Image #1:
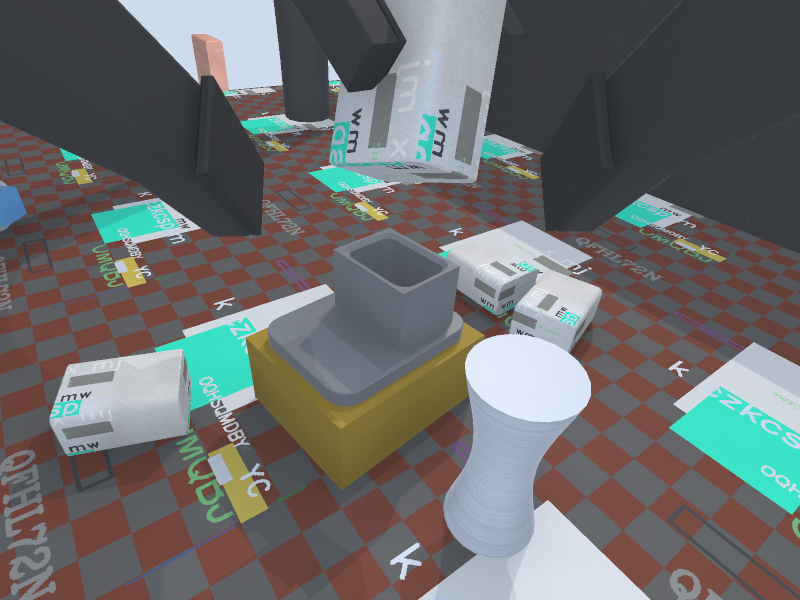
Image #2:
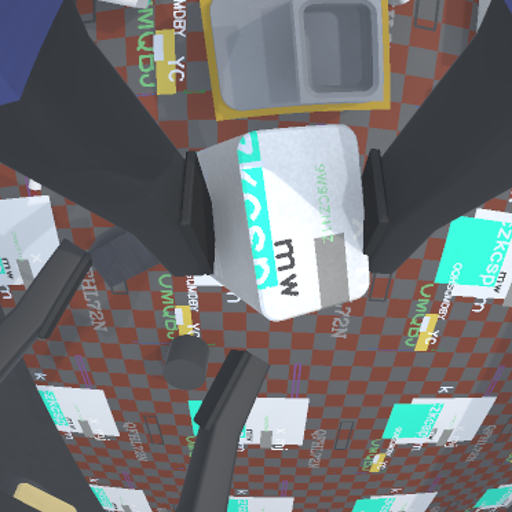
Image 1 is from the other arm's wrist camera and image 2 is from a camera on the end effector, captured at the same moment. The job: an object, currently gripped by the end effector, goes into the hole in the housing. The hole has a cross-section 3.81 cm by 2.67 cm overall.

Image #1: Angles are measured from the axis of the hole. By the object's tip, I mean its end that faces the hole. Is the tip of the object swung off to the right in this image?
No.
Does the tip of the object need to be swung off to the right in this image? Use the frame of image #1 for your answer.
Yes.
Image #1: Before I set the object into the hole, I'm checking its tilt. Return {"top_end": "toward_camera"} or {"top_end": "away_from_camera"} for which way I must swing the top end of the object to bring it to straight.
{"top_end": "toward_camera"}
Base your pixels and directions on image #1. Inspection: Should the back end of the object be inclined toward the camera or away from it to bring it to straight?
The back end should be inclined 30.0° toward the camera.
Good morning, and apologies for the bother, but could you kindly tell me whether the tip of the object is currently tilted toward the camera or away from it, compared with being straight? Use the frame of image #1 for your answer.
Toward
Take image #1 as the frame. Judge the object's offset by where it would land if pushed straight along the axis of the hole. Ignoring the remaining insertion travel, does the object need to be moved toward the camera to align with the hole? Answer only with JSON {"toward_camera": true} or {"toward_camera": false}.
{"toward_camera": false}
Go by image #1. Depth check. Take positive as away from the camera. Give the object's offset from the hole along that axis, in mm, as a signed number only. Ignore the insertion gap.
-59.3
